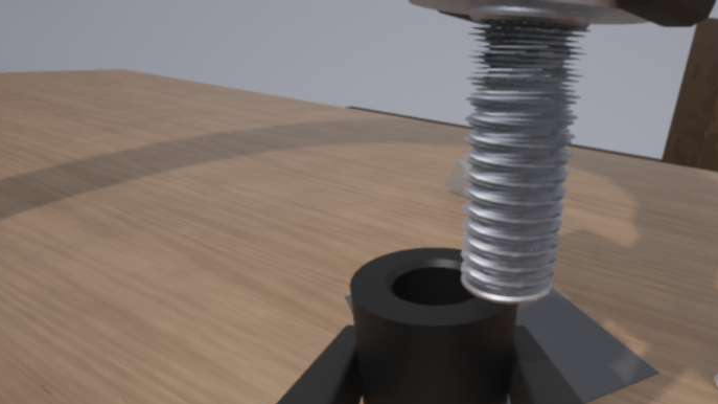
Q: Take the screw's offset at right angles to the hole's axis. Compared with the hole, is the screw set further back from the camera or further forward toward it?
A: Further forward

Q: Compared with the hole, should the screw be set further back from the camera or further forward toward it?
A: Further back

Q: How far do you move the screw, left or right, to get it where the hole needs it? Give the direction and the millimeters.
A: 12.7 mm left

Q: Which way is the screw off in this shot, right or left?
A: It's off to the right.

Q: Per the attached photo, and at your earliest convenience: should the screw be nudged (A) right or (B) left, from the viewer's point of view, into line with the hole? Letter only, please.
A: B
